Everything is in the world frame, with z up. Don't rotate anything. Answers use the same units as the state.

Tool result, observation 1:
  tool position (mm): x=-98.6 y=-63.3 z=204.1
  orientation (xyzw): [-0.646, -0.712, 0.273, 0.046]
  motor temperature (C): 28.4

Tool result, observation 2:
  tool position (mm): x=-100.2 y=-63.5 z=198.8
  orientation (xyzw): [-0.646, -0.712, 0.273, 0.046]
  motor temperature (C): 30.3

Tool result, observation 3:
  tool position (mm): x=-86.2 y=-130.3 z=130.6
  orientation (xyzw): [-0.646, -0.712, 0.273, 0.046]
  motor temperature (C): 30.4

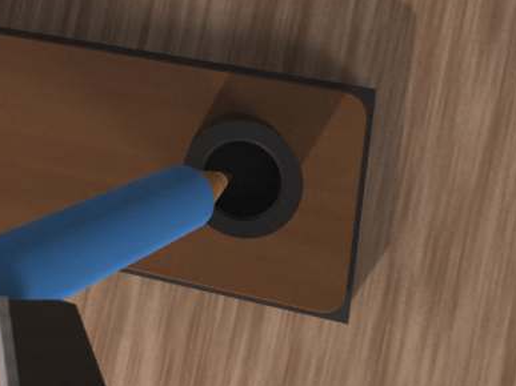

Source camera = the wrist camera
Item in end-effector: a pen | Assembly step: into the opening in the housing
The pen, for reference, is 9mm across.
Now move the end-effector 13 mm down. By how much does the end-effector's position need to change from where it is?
x=0.0 y=0.0 z=-13.0
